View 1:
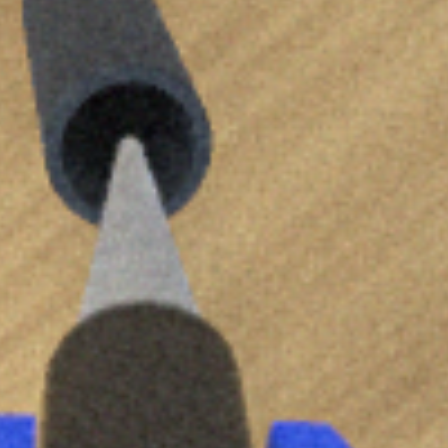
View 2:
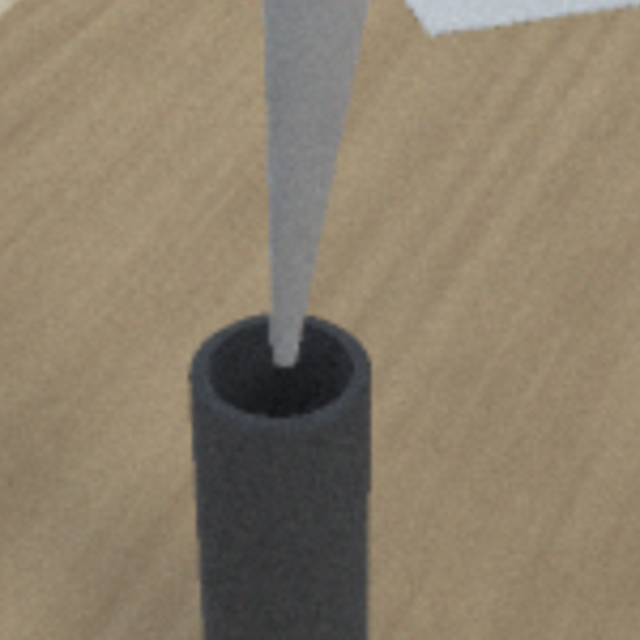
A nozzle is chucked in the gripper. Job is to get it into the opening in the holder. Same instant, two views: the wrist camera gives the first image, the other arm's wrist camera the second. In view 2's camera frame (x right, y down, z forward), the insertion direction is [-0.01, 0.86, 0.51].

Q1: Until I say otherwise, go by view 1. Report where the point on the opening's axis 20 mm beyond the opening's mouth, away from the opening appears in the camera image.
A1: (151, 224)
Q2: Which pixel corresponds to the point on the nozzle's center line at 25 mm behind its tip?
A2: (134, 243)
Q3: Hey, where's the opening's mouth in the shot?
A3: (128, 150)
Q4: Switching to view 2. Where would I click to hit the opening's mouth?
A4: (280, 367)
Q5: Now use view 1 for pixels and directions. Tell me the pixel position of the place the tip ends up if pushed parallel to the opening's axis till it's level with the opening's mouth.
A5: (128, 142)
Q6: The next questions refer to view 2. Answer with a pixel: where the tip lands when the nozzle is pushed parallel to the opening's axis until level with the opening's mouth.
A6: (284, 372)
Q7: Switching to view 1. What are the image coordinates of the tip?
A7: (130, 148)
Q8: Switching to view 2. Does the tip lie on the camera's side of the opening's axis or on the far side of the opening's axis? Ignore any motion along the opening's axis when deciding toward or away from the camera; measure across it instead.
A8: camera's side
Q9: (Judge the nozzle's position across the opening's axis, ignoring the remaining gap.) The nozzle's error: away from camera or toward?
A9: Toward the camera.
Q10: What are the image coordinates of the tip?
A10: (284, 358)
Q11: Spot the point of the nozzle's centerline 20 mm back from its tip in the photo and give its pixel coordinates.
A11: (299, 185)
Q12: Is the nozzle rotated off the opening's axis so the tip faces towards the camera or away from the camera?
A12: towards
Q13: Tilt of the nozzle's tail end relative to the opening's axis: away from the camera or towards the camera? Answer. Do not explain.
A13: away
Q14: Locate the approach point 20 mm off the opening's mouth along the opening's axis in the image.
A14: (276, 200)
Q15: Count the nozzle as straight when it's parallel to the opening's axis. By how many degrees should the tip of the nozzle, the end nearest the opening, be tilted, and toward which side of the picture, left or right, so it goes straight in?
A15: 5° to the right
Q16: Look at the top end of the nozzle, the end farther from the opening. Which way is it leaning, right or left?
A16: Right
